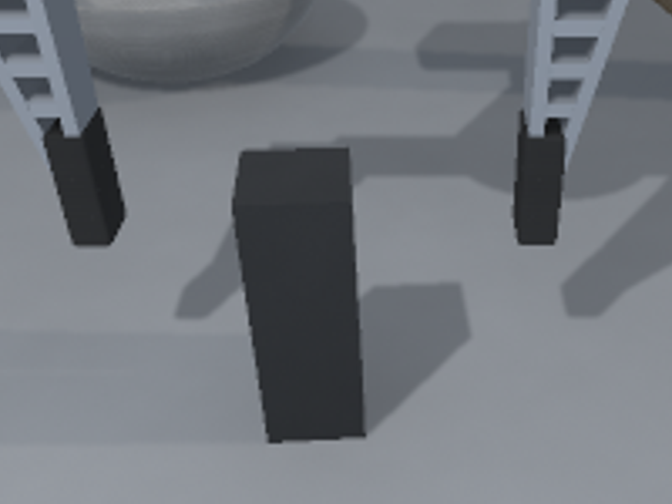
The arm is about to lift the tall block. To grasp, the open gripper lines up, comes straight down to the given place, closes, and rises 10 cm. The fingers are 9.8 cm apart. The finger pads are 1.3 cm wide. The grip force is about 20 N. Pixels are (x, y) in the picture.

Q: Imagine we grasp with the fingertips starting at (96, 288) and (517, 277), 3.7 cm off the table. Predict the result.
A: It's held firmly, and lifts cleanly.
